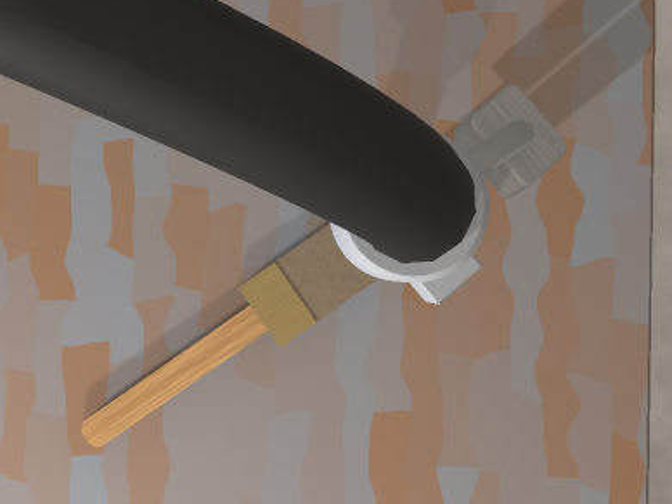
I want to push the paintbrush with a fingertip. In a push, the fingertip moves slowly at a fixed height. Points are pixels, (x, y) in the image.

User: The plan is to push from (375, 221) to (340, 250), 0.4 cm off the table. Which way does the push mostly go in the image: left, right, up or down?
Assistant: left

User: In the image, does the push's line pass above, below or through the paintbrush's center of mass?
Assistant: Through it

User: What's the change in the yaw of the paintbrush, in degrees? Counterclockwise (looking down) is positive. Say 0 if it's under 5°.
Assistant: 0
